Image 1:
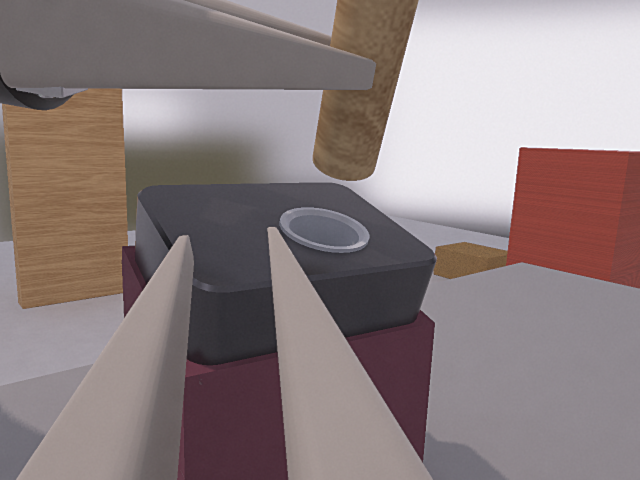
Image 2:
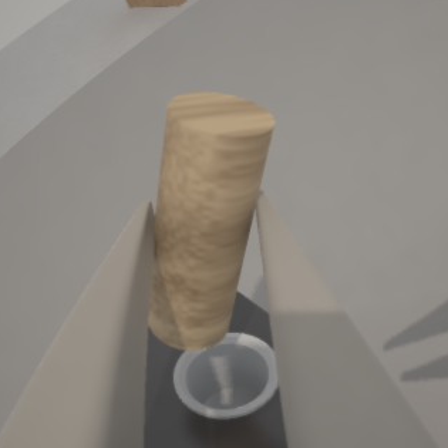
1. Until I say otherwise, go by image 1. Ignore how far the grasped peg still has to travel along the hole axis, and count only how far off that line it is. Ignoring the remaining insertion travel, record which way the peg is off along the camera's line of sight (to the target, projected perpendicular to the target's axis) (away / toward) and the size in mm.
Away, 9.2 mm

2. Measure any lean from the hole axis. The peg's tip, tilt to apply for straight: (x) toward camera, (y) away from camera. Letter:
x

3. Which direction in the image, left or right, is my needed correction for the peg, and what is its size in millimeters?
Left, 1.8 mm
